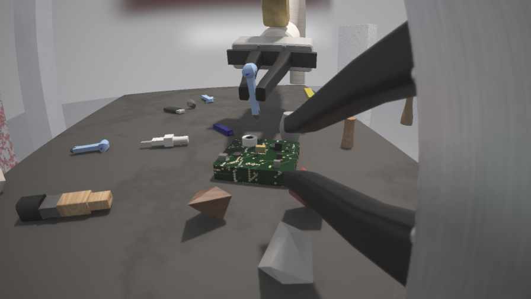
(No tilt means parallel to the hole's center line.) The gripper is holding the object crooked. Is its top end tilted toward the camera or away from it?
toward
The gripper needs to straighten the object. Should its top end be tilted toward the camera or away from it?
away
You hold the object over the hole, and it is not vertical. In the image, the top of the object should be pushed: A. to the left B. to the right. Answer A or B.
B
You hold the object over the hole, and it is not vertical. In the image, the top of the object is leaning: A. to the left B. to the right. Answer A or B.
A
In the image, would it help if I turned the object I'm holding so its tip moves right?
No
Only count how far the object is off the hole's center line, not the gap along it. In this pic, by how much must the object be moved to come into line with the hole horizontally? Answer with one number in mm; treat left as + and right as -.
+8.1 mm
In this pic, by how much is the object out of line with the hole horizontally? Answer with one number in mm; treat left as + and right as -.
-8.1 mm
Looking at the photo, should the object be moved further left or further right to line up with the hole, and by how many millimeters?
Further left, 8.1 mm
